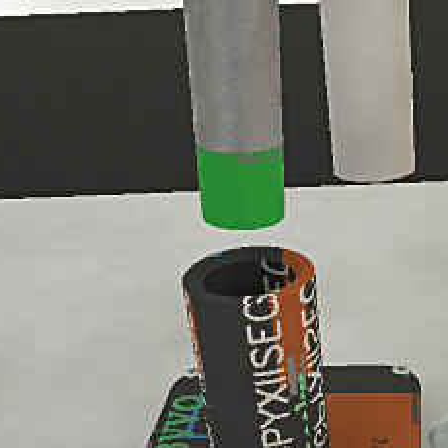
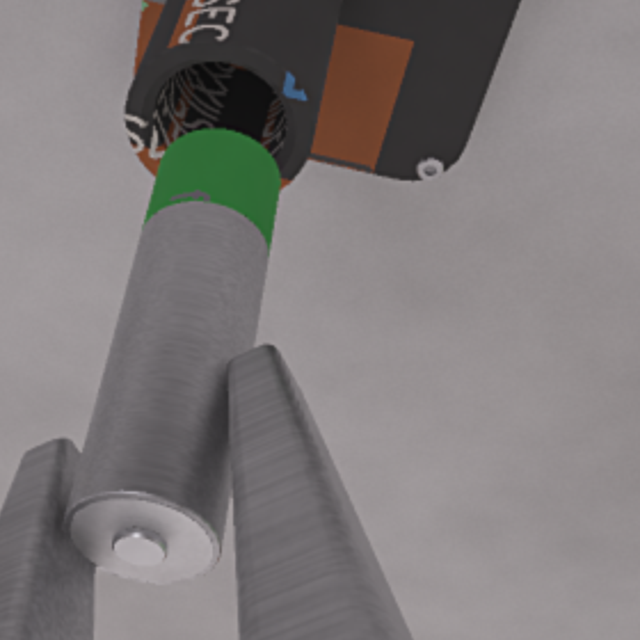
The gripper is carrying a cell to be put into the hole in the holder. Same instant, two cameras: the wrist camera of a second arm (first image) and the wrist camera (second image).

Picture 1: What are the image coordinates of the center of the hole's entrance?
[248, 272]
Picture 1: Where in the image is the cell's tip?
[243, 216]
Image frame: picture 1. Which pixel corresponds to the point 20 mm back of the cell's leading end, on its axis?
[238, 123]
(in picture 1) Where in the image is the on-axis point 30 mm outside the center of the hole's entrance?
[230, 138]
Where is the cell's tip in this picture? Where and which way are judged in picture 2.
[219, 177]
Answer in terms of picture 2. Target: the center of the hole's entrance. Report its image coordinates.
[217, 128]
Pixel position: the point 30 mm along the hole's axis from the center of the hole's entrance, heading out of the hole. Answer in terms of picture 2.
[180, 248]
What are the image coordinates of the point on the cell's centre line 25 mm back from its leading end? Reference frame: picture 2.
[194, 295]
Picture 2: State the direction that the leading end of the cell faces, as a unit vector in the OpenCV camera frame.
[0.17, -0.75, 0.64]
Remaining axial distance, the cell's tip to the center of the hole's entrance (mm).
12 mm
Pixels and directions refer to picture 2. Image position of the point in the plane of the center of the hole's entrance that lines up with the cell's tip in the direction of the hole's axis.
[232, 132]
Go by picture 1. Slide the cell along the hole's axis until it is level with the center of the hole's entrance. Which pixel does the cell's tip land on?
[250, 267]
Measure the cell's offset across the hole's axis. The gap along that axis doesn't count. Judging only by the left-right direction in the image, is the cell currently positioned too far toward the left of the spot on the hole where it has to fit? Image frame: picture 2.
No
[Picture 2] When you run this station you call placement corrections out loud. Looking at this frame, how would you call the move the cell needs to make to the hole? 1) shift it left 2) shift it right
1
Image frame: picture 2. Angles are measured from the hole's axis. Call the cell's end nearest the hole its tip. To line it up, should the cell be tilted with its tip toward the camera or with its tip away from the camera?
Tilt it 3° with its tip away from the camera.
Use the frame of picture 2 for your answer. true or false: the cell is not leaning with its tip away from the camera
true
